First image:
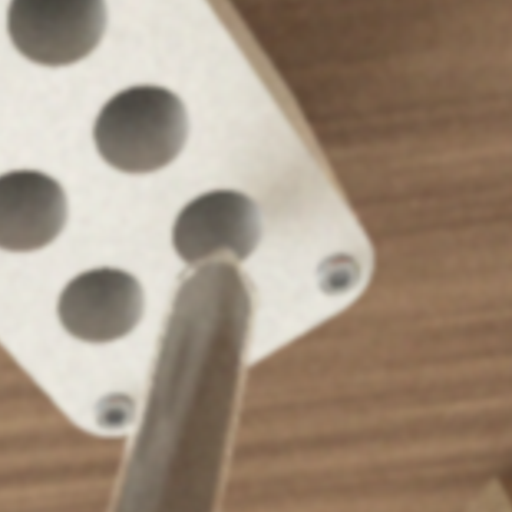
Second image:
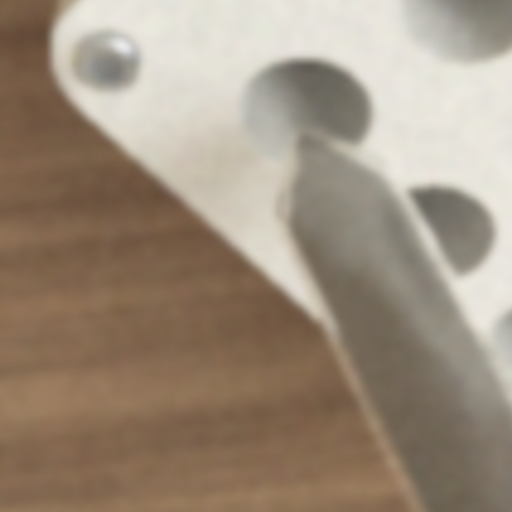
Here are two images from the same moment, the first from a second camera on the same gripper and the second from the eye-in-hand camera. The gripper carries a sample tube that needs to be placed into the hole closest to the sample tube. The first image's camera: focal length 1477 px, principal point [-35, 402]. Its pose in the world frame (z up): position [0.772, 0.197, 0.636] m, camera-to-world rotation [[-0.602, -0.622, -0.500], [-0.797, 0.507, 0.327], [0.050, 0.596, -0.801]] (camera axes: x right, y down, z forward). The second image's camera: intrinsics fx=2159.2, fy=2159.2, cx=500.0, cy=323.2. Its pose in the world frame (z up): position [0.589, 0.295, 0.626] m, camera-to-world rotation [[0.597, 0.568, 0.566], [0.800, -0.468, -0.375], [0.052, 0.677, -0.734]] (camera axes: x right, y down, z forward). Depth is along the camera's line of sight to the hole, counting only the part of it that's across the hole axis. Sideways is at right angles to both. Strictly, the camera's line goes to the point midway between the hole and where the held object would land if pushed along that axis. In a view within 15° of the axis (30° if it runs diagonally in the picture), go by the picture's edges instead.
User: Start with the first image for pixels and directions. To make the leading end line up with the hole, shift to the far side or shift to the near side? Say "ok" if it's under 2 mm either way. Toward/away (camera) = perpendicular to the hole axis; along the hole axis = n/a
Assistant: ok

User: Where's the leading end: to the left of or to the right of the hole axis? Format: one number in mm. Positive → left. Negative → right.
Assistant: 0.4

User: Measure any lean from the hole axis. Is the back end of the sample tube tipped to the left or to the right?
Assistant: left
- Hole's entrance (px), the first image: [218, 231]
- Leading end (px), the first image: [223, 256]
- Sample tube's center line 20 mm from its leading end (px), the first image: [201, 350]
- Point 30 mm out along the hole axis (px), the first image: [269, 370]
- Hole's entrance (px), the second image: [304, 113]
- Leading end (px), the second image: [304, 140]
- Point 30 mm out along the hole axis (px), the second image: [299, 355]
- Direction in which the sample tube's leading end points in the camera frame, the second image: [-0.35, -0.61, 0.71]
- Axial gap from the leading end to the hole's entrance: 4.7 mm
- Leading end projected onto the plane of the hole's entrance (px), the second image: [305, 106]
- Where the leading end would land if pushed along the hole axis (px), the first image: [216, 236]

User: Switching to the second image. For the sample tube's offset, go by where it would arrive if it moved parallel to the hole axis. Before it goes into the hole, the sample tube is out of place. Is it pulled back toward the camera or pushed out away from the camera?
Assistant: Pulled back

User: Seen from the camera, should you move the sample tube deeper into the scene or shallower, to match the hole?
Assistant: Deeper
